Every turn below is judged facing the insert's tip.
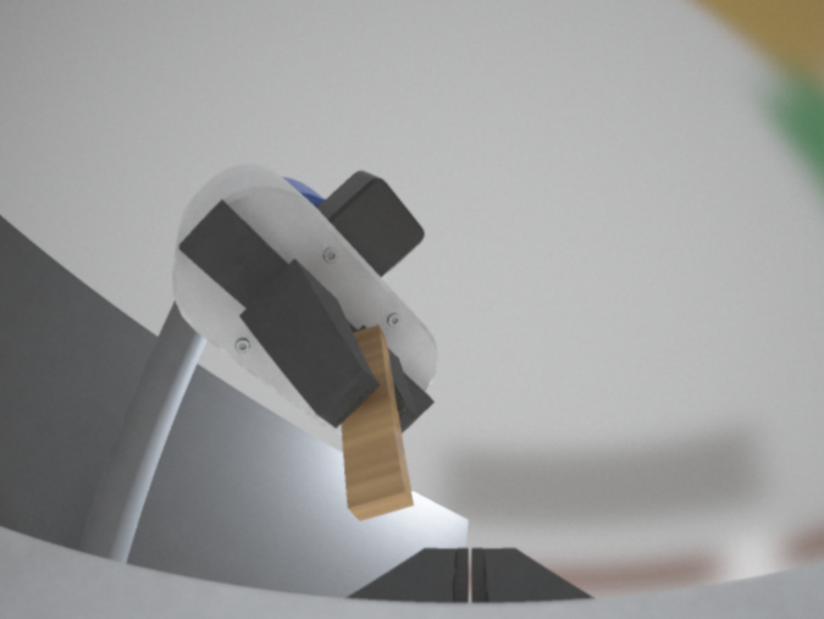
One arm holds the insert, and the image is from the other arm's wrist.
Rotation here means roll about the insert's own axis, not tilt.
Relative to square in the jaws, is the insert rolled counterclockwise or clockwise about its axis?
clockwise
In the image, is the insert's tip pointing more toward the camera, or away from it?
toward
